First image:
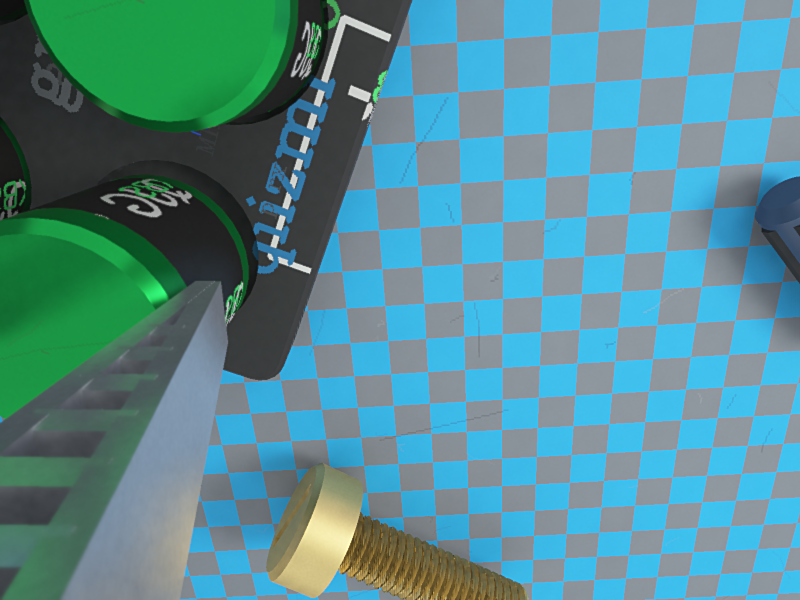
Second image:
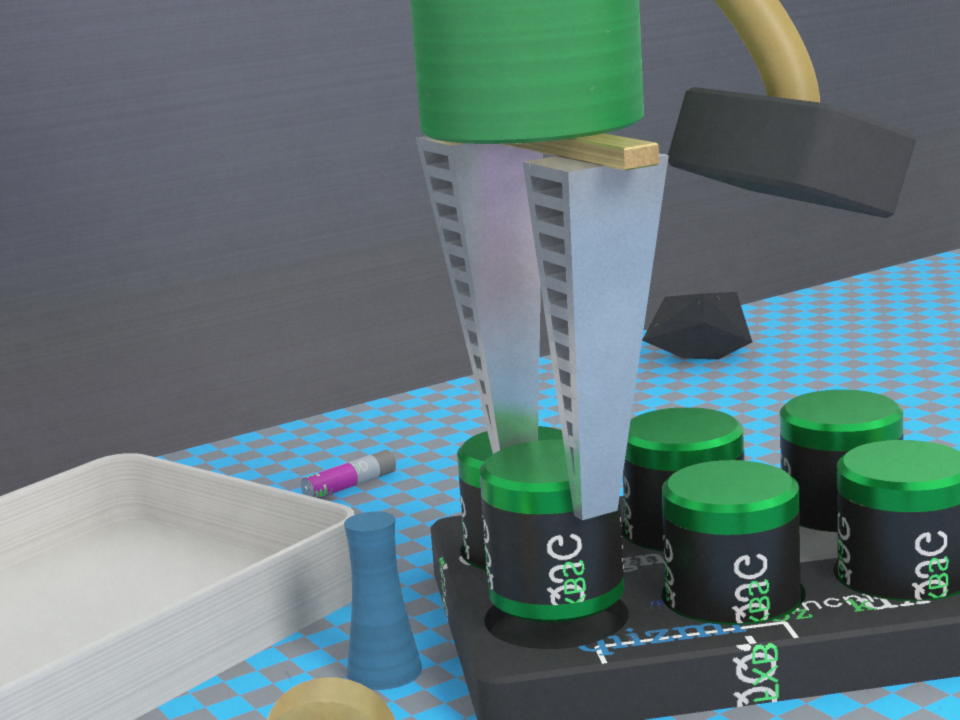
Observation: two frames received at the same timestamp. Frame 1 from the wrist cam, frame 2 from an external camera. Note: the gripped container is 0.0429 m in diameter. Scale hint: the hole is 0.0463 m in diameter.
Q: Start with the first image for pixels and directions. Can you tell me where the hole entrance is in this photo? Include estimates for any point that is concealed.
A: (169, 250)

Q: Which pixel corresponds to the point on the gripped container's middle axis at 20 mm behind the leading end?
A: (125, 290)

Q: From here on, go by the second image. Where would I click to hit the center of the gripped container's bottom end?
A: (556, 595)

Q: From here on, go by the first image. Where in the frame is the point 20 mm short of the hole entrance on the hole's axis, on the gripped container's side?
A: (134, 277)

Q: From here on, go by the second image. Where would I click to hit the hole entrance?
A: (556, 616)

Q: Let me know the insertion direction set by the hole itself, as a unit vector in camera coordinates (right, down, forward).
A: [0.07, 0.96, 0.28]

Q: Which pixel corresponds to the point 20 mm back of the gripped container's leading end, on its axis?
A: (552, 537)

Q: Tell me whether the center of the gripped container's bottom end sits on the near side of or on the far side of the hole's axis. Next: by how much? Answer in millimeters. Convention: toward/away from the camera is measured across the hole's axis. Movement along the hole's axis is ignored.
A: near side, 1.4 mm

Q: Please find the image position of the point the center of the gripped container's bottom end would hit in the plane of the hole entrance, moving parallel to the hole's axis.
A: (558, 617)

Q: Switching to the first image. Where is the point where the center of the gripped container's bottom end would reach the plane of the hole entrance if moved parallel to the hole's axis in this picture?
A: (175, 251)

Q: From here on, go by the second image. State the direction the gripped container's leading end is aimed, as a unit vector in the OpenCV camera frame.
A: [0.07, 0.96, 0.28]

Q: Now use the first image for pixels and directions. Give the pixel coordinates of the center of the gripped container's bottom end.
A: (163, 261)

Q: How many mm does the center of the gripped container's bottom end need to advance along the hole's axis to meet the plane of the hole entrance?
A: 7.8 mm

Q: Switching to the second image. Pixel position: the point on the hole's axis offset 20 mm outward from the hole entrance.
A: (552, 558)

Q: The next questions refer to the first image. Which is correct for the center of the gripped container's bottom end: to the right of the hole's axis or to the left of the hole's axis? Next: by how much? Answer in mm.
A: right, 1.5 mm
